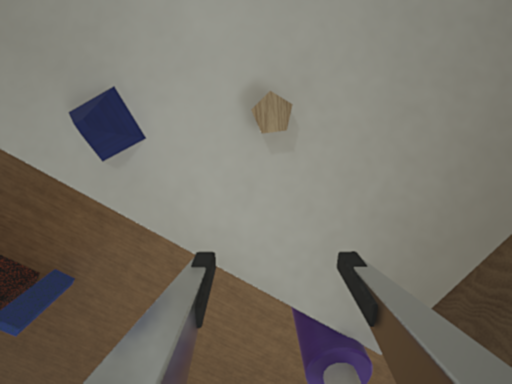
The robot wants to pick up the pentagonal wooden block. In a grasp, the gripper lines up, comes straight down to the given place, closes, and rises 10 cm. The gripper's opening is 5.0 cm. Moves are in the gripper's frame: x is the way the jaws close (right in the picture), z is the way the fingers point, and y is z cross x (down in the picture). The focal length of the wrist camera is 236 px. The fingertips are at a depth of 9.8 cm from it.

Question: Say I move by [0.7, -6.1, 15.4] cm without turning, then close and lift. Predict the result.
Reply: It's held firmly, and lifts cleanly.

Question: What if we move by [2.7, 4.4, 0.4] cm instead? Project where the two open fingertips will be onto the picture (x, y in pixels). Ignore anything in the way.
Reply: [276, 332] and [378, 331]

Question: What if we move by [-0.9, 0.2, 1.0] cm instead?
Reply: [200, 251] and [309, 251]

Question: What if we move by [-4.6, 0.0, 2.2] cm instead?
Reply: [130, 235] and [231, 234]

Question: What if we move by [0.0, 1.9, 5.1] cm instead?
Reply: [229, 240] and [306, 240]
